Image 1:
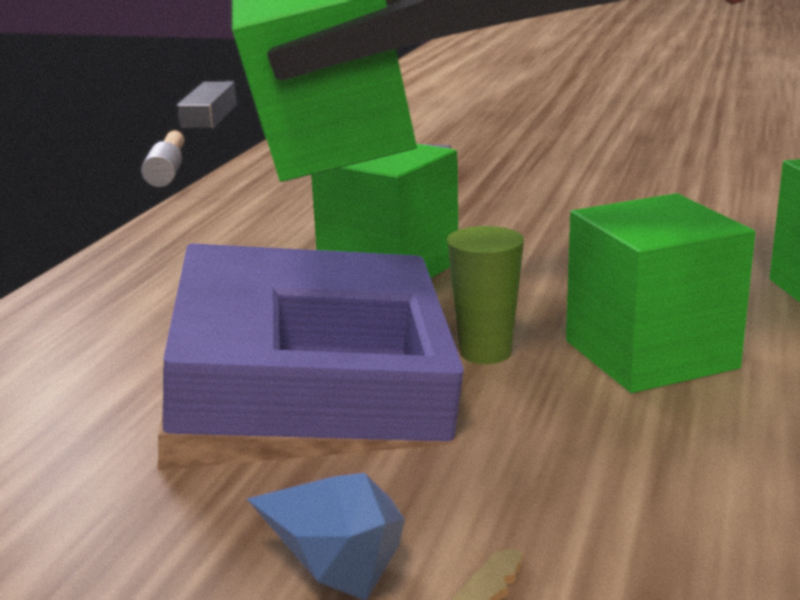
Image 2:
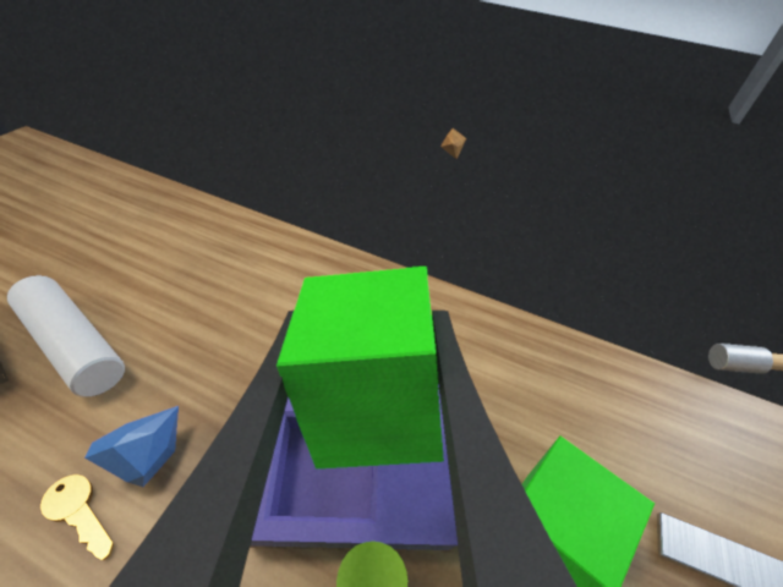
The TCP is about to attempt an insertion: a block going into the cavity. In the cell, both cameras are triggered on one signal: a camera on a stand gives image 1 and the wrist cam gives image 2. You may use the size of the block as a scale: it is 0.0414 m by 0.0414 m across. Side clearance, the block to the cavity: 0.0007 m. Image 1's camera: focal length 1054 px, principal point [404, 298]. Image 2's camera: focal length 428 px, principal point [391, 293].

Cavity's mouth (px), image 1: [349, 319]
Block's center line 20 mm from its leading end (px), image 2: [373, 375]
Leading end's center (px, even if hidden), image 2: [381, 414]
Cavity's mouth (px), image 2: [325, 463]
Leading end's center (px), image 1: [342, 136]
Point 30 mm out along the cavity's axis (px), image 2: [321, 443]
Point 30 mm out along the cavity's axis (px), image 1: [357, 227]
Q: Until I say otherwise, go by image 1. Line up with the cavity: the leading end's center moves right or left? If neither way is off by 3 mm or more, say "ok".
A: Right
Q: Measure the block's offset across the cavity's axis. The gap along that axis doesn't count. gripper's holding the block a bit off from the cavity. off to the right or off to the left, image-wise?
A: to the left
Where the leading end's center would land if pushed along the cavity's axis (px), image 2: [375, 454]
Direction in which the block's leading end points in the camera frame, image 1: [0.20, 0.80, 0.57]
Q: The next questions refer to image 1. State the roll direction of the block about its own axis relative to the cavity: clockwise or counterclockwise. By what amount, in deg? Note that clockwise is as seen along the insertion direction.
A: Counterclockwise, 0.6 deg
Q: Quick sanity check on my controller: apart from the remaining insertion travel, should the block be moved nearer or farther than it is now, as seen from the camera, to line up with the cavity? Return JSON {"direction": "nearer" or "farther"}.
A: {"direction": "nearer"}
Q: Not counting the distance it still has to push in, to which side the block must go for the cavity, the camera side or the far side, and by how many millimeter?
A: To the camera side, 22 mm.
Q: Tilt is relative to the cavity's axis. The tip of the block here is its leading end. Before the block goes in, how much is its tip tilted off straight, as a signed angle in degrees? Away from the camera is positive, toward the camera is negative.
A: +13.0°
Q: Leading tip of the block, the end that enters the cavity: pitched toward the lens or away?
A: Away
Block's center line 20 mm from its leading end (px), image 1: [327, 76]
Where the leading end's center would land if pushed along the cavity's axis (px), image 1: [330, 291]
